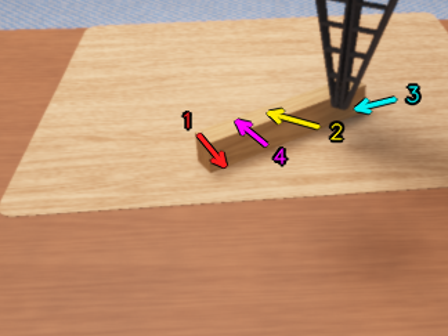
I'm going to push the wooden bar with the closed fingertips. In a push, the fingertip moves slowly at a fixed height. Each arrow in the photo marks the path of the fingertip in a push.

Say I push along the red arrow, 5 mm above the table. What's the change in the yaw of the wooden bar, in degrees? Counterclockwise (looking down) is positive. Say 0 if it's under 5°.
20
